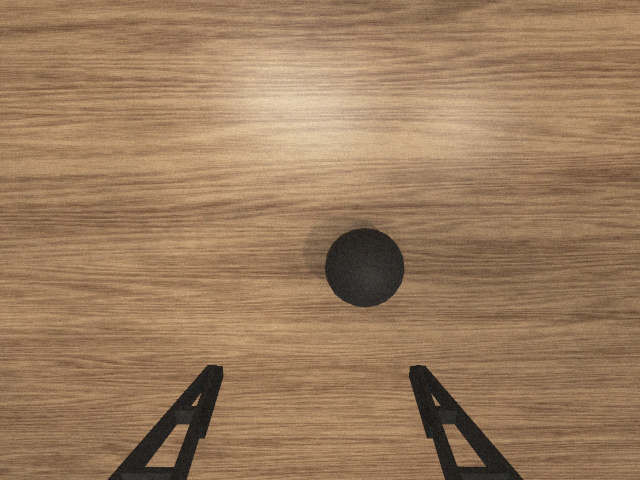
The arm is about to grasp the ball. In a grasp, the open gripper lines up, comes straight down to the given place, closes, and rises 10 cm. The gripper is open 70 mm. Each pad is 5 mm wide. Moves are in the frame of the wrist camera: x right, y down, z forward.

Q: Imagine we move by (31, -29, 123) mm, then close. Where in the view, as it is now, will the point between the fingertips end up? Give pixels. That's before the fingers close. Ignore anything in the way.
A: (363, 270)

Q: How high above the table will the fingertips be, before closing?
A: 33 mm

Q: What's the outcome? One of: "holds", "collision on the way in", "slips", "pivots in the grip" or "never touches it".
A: holds

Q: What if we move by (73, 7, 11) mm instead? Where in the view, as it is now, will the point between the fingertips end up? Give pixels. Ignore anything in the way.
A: (496, 379)

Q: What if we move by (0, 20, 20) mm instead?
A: (316, 403)

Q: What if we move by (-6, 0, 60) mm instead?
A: (305, 333)

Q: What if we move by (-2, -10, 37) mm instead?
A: (313, 324)

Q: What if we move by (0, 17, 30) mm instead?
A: (317, 387)

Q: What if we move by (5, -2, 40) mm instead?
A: (328, 339)

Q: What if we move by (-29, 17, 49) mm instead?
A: (258, 374)

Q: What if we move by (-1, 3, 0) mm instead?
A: (313, 378)
